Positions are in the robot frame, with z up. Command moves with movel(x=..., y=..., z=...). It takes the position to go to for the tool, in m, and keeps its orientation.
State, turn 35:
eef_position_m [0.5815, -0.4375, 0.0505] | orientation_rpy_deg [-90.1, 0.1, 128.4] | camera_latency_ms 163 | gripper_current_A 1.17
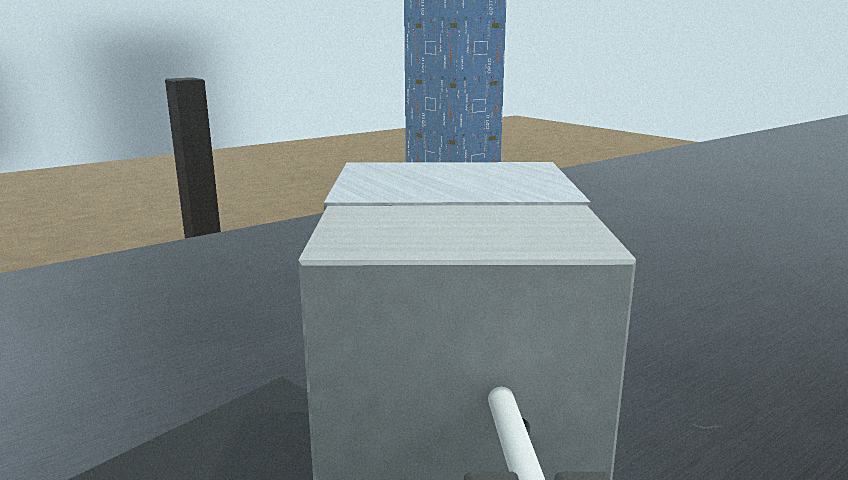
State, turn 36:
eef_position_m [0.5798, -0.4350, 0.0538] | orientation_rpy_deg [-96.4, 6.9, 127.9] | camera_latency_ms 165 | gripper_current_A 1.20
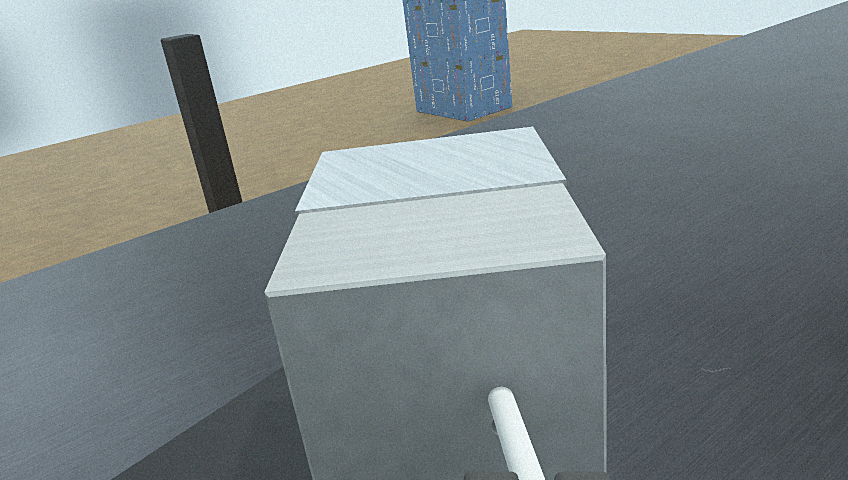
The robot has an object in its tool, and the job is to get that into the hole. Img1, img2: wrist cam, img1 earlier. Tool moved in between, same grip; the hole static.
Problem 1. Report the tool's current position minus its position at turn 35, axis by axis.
[-0.0017, 0.0025, 0.0033]
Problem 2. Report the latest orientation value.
[-96.4, 6.9, 127.9]
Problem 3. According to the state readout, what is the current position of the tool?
[0.5798, -0.4350, 0.0538]
